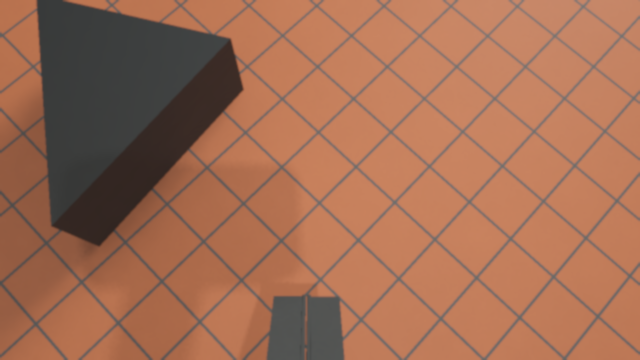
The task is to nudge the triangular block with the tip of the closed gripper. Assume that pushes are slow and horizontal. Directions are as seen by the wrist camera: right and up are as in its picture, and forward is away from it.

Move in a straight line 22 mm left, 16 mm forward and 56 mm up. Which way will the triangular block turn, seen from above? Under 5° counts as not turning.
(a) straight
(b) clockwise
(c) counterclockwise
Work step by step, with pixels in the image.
The push goes from [306, 328] to [206, 48].
In the image, it goes mostly up.
The center of mass is at [126, 105]. Projected to the push's height, it's at [119, 95].
The push's line passes right of the center of mass.
Pushing up, right of the center of mass, turns it counterclockwise.
Answer: c

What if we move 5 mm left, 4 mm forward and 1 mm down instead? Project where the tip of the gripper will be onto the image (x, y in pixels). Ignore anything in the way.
[283, 328]
